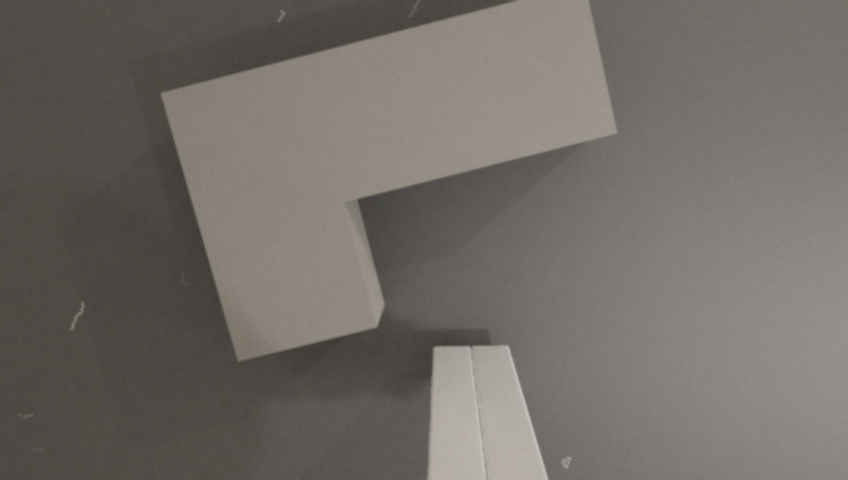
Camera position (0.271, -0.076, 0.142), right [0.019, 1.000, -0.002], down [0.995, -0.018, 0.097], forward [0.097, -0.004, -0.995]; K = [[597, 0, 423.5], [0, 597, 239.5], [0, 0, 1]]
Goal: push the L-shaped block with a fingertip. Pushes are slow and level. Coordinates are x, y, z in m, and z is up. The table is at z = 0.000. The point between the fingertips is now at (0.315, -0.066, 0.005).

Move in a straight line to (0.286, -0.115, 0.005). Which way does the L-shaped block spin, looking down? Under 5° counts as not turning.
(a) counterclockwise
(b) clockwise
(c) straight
b

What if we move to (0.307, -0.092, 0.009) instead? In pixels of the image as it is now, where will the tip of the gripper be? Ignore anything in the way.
(358, 337)

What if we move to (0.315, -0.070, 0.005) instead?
(452, 366)

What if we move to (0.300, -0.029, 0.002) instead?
(623, 297)
